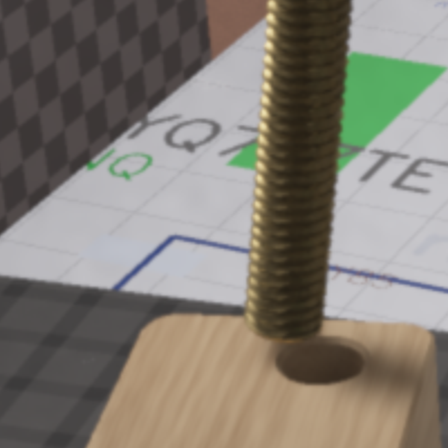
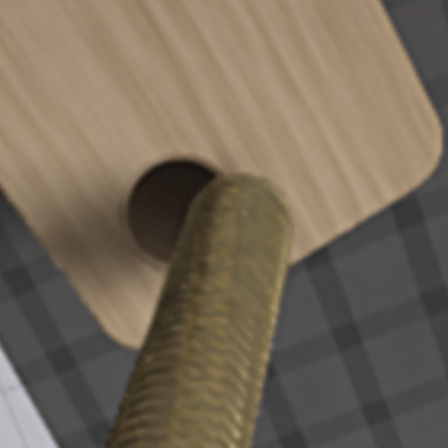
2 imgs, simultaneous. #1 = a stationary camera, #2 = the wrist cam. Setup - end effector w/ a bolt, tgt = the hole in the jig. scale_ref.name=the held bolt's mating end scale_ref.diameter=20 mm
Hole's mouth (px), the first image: x=322, y=360
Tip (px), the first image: x=283, y=323
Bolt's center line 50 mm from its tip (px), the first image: x=299, y=142
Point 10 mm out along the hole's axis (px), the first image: x=319, y=324
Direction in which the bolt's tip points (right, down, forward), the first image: [-0.10, 0.85, 0.52]
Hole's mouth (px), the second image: x=179, y=215
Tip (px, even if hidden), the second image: x=241, y=223
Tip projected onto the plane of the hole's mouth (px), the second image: x=241, y=211
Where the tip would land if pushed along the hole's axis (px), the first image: x=286, y=346
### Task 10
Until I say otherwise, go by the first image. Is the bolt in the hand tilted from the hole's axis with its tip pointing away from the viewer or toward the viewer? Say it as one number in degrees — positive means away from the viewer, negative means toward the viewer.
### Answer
1.8
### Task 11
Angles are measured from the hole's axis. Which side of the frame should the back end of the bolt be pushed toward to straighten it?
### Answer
Left
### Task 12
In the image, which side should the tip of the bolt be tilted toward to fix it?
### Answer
Right
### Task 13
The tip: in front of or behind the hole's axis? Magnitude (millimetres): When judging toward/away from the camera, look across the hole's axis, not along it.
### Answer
Behind, 8.1 mm
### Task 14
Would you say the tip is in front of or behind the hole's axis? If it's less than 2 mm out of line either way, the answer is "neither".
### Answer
Behind
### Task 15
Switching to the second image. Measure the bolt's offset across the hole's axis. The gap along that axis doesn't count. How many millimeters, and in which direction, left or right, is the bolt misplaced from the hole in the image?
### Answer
11.8 mm, right
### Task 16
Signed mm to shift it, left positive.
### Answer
11.8 mm
